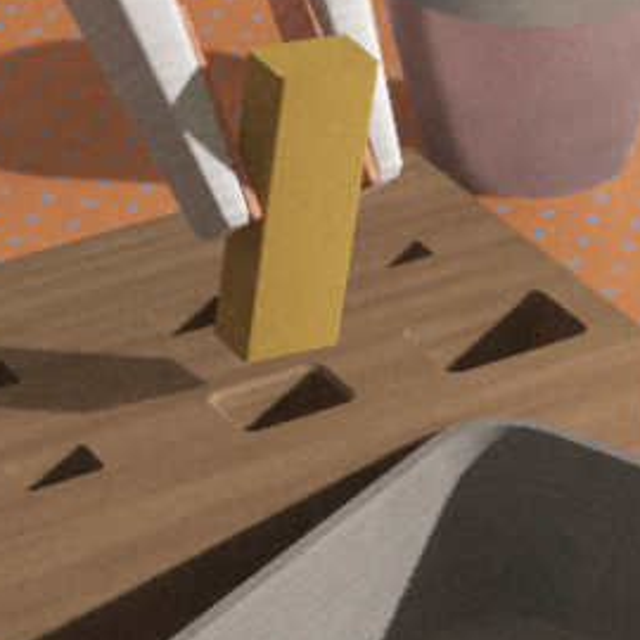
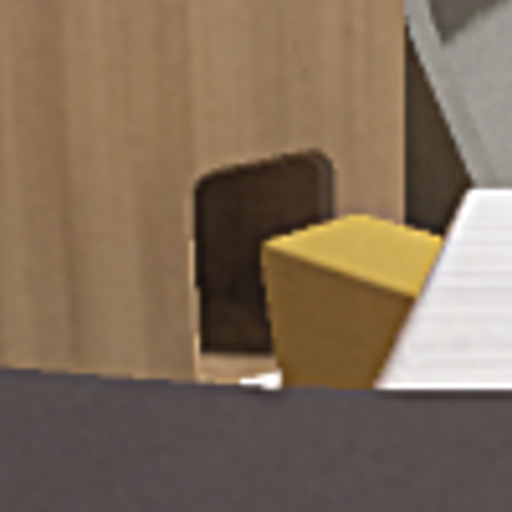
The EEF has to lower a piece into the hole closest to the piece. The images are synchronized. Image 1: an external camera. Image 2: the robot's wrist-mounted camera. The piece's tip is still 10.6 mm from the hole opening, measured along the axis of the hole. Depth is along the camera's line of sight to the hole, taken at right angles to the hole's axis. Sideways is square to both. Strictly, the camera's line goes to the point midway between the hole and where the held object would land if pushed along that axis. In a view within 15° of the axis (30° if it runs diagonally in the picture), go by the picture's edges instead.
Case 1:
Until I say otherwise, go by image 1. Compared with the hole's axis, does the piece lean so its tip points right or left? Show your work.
Tip at (275,337)
30 mm back along its center line: (298,168)
If it were straight, that would be at (271,167)
The difference has a component of 27.7 px right
At about 6.53 px/mm, that's 27.7 / 6.53 = 4.2 mm
Its tail end leans asin(4.2 / 30) = 8° that way, so its tip points left
Answer: left

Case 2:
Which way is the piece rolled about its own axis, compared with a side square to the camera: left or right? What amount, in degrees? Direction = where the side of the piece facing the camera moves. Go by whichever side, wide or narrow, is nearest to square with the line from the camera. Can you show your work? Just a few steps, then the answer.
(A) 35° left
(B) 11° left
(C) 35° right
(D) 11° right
Across its tip, its midline runs from (227,347) to (322,328)
Square to the camera, that would run from (220,329) to (330,345)
So it's rolled about 35° right
Answer: C

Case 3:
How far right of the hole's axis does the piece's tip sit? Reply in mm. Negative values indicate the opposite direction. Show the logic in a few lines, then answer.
Tip at (275,337), hole at (281,396)
Gap along the axis ≈ 10.6 mm
Pushed straight in, it lands at (277,395)
Its miss has a component of 4.8 px left
Scale that way ≈ 6.23 px/mm
Offset = 4.8 / 6.23 = 0.8 mm
Answer: -0.8
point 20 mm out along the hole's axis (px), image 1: (279,287)
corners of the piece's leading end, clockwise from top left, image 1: (211,331), (306,312), (339,343), (244,363)
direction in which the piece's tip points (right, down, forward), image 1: [-0.14, 0.79, 0.60]
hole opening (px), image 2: (266,277)
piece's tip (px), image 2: (327,331)
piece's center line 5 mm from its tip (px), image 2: (367,346)
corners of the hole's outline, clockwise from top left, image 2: (196,183), (325,156), (331,362), (207,397)
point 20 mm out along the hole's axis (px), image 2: (407,369)
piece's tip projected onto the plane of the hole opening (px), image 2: (257,284)
